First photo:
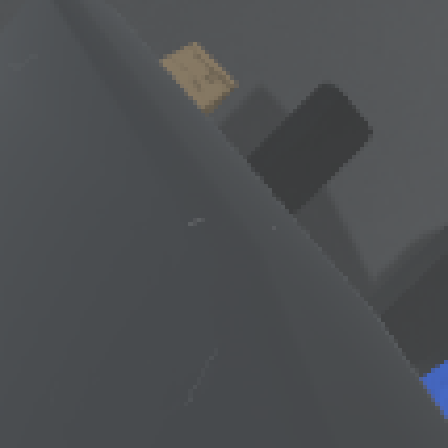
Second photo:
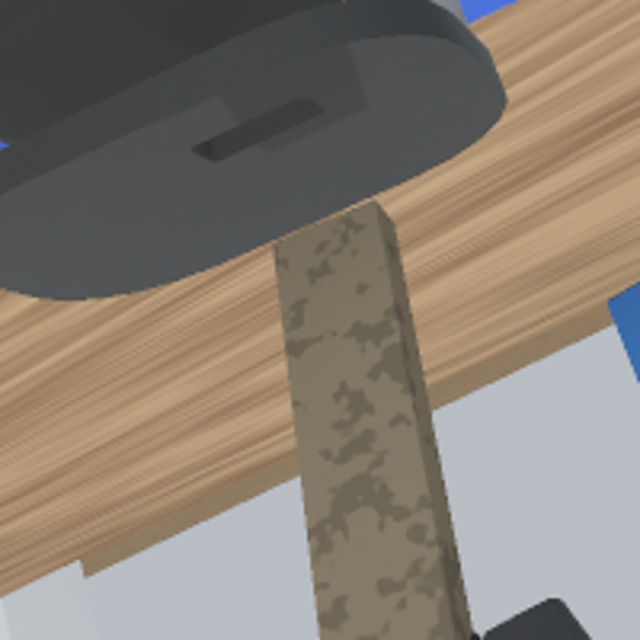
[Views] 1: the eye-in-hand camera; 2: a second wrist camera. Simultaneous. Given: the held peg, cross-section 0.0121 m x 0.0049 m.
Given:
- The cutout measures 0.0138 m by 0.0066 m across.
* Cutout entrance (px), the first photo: (295, 161)
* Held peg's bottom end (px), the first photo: (165, 114)
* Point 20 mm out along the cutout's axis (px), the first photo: (172, 125)
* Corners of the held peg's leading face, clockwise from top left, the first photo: (195, 40), (239, 84), (136, 188), (94, 144)
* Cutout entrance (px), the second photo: (258, 129)
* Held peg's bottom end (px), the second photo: (333, 232)
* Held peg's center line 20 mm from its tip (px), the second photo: (358, 391)
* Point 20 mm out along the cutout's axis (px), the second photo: (315, 307)
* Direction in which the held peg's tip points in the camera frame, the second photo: [-0.16, -0.68, 0.71]
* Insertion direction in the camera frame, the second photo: [-0.32, -0.87, 0.37]
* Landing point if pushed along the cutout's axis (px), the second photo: (299, 131)
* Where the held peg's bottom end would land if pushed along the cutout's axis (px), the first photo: (237, 136)

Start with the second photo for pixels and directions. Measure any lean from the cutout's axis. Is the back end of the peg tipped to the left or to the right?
left

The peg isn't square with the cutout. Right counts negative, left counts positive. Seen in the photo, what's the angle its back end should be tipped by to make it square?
-8°

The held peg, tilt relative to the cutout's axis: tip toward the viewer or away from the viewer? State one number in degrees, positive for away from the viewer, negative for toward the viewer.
23

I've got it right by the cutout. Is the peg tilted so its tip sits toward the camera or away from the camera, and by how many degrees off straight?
Tip away from the camera, 23°

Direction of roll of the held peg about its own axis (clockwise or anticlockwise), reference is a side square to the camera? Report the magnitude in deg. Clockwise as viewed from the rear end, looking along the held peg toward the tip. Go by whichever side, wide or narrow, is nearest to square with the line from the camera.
21 deg anticlockwise

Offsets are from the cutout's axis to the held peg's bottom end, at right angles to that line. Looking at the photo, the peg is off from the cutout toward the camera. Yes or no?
No

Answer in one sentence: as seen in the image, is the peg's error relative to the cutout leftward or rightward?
Its error is rightward.

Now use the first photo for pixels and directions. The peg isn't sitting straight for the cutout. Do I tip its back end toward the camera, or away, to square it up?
Away

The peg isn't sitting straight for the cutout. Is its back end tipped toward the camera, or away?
Toward
